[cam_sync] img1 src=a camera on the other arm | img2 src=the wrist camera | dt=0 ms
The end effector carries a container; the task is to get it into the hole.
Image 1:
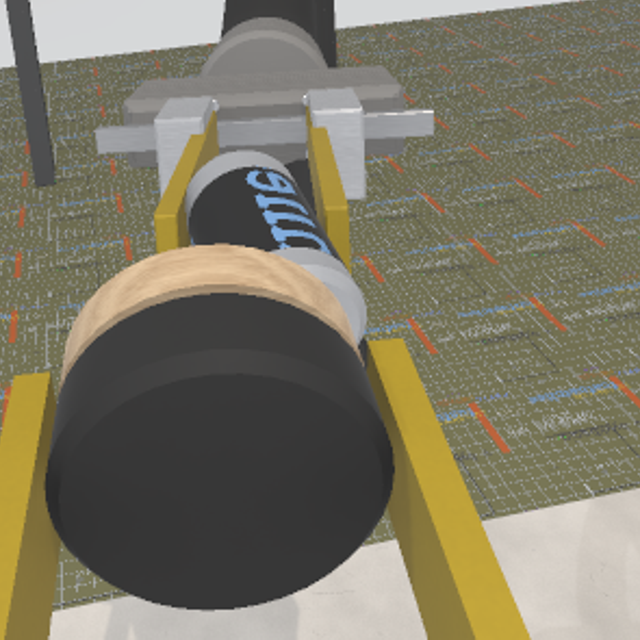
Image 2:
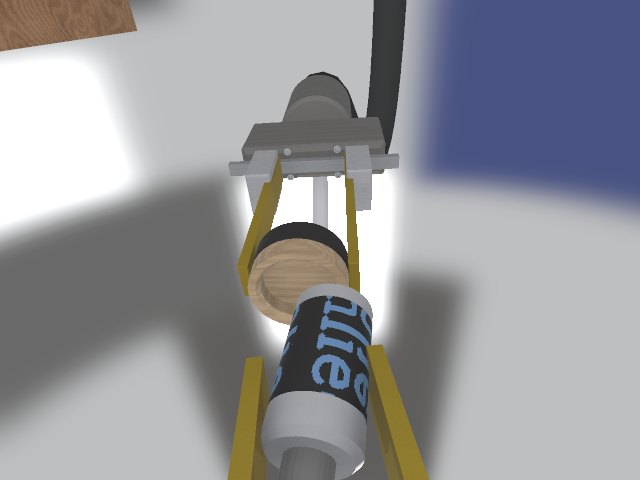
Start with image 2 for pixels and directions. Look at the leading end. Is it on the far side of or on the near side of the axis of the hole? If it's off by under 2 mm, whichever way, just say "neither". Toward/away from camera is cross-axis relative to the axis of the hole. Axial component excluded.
Near side

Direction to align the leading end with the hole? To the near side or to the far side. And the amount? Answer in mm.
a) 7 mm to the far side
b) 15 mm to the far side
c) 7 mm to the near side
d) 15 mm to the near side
b

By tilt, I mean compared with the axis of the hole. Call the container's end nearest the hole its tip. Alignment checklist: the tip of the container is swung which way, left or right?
right

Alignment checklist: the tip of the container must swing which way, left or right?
left

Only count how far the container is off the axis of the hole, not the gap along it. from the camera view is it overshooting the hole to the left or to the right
to the right

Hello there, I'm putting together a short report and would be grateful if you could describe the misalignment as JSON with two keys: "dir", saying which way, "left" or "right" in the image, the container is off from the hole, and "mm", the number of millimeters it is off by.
{"dir": "right", "mm": 15}
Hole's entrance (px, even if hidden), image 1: (210, 369)
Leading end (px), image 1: (298, 335)
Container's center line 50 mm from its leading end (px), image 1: (240, 203)
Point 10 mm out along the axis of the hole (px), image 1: (207, 326)
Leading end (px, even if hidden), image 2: (334, 307)
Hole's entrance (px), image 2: (298, 292)
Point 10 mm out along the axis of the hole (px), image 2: (296, 309)
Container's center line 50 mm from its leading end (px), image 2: (310, 450)
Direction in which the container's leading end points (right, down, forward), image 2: [0.15, -0.60, 0.79]
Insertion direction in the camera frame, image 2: [0.04, -0.60, 0.80]
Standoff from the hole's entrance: 22 mm
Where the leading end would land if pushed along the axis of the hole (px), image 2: (335, 268)
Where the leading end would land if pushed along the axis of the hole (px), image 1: (320, 424)
